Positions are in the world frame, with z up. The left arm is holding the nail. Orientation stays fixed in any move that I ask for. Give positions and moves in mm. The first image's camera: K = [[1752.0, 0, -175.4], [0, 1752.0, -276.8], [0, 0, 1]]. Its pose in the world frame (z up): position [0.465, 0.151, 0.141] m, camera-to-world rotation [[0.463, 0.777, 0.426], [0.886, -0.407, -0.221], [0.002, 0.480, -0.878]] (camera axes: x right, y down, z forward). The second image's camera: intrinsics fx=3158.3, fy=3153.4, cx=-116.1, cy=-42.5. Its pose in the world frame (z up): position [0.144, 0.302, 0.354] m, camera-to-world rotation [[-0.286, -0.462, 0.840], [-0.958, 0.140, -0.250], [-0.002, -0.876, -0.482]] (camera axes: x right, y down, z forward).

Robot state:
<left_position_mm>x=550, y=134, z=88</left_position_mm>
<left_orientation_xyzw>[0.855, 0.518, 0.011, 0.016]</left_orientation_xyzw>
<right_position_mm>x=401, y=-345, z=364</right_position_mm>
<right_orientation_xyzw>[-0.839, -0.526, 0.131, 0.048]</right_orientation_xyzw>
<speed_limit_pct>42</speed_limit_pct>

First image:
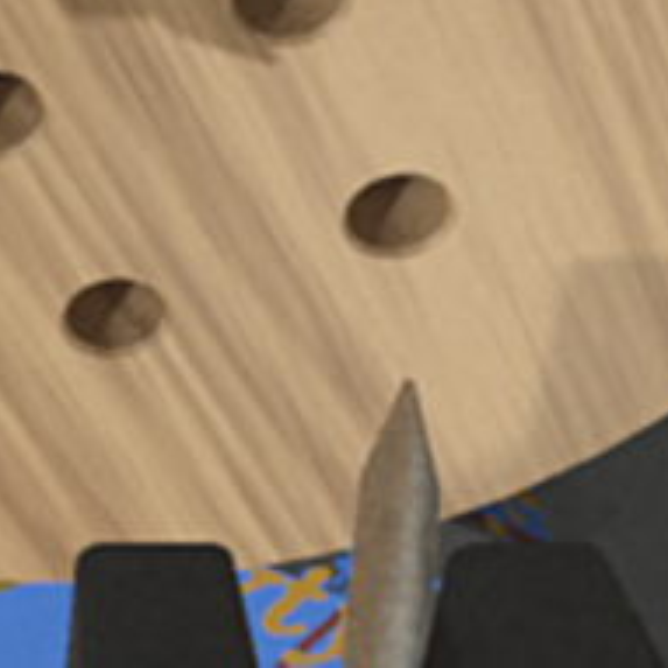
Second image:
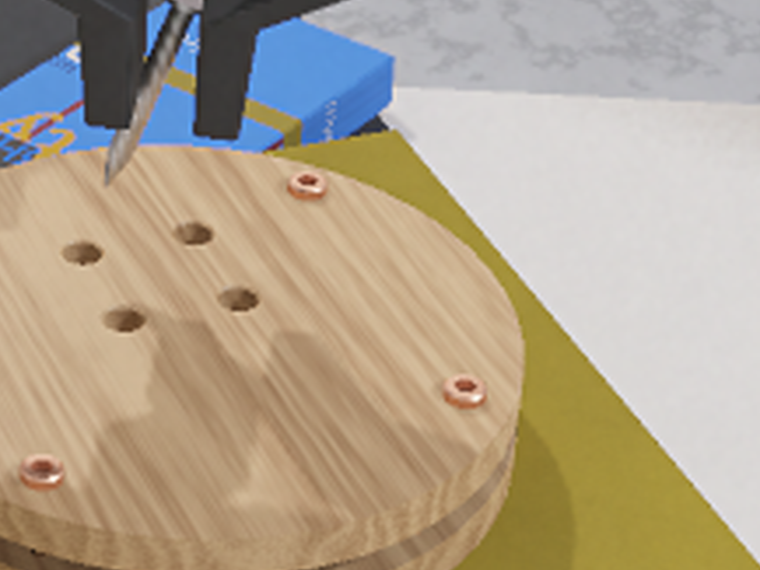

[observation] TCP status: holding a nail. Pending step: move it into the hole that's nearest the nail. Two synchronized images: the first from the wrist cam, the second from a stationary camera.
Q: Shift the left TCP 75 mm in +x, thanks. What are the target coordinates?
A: x=625, y=134, z=88
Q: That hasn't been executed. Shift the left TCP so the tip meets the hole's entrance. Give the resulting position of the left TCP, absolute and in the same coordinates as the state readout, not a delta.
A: x=552, y=137, z=74
